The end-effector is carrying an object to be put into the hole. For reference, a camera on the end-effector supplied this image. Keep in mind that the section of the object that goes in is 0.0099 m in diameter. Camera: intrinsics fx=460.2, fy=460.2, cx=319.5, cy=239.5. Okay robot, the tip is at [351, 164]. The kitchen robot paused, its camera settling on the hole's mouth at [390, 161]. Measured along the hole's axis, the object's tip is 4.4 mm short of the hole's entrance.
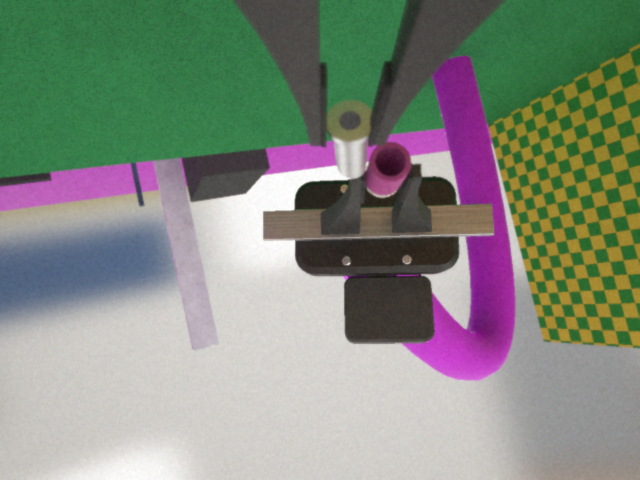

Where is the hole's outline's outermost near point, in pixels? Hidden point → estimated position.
[385, 175]

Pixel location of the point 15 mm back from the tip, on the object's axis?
[350, 141]

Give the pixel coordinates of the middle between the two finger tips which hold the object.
[346, 137]

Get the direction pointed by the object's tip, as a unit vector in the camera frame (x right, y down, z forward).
[0.08, 0.32, 0.95]

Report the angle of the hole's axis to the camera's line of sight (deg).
19

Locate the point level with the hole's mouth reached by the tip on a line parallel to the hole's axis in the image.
[350, 168]

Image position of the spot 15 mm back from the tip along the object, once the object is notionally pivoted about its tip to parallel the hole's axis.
[354, 149]

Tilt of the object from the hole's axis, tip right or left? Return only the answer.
Right

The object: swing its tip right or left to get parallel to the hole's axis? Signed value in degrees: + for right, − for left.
-7

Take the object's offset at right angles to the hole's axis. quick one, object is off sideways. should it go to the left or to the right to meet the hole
to the right

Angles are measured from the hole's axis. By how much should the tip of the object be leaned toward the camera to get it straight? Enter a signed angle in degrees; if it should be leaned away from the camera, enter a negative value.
-9°

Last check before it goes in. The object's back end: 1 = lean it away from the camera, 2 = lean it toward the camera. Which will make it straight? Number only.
2

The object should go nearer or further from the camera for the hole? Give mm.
Further, 7 mm.
